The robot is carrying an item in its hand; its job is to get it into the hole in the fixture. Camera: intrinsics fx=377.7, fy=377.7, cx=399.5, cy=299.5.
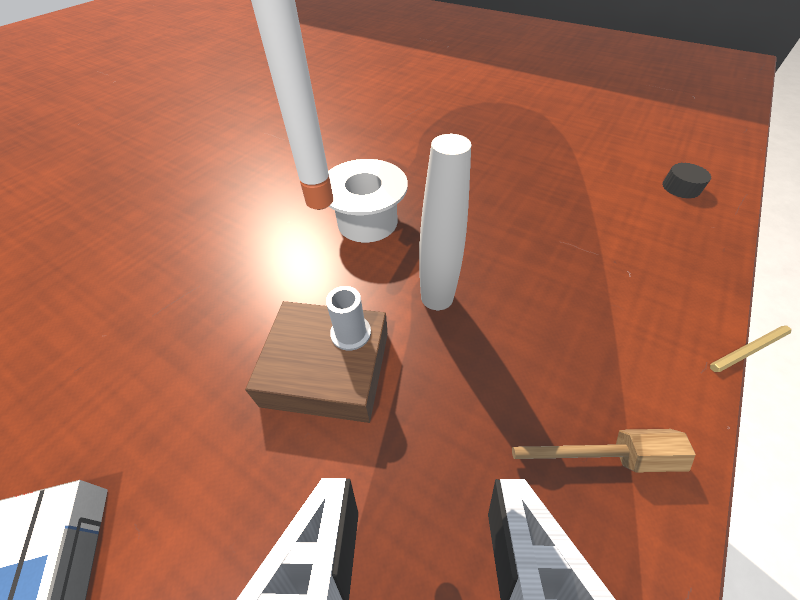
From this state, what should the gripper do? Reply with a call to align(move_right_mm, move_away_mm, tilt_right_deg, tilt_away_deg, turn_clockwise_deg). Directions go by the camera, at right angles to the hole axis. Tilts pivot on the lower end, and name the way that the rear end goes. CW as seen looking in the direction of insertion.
align(0.4, 0.2, 0, 0, 0)
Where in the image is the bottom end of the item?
[320, 203]
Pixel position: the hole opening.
[343, 299]
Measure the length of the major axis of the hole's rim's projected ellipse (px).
24 px
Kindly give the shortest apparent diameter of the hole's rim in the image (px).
18 px
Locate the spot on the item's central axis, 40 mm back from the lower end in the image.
[282, 38]
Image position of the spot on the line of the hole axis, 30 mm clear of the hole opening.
[330, 239]
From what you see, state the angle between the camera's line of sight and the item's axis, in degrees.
53°
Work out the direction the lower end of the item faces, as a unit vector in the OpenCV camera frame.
[0.02, 0.61, 0.79]
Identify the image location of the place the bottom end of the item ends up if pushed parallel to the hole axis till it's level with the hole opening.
[342, 299]
